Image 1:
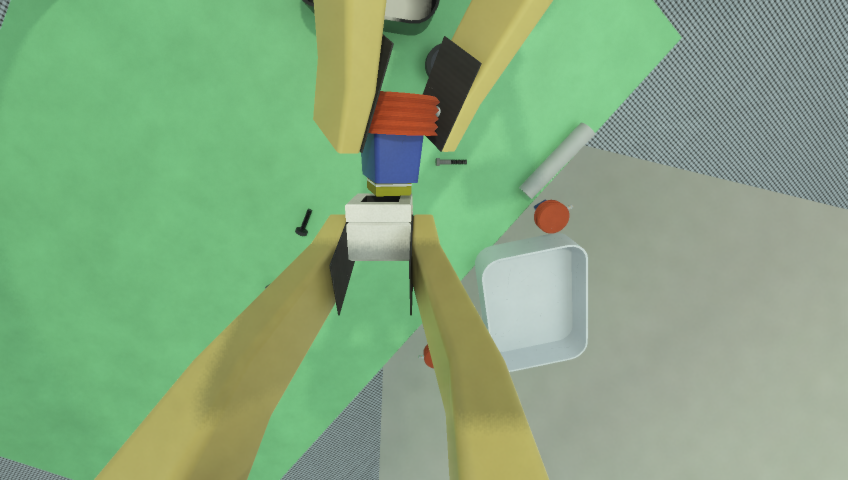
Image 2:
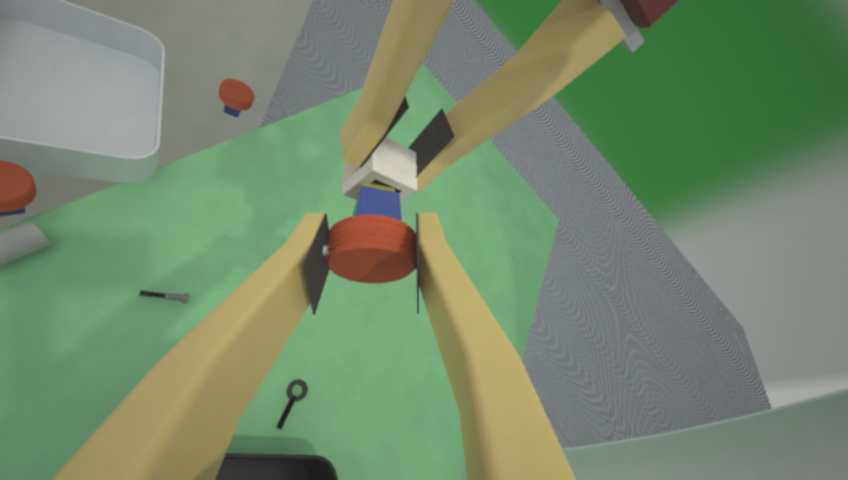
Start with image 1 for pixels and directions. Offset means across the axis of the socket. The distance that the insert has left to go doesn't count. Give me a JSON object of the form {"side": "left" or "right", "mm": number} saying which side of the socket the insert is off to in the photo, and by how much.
{"side": "right", "mm": 3.0}

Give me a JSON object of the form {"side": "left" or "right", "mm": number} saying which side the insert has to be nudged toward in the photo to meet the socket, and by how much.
{"side": "left", "mm": 3.0}

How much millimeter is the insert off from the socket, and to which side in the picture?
3.0 mm to the right

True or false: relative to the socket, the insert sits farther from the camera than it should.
False

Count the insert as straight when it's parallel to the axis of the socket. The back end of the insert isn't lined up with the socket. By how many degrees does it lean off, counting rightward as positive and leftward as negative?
+3°

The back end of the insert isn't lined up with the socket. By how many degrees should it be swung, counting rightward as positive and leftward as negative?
-3°

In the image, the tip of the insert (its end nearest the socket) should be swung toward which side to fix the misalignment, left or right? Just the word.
right

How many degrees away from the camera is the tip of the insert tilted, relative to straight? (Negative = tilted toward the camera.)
2°

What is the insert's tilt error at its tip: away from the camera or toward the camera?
The tip is off by 2° away from the camera.
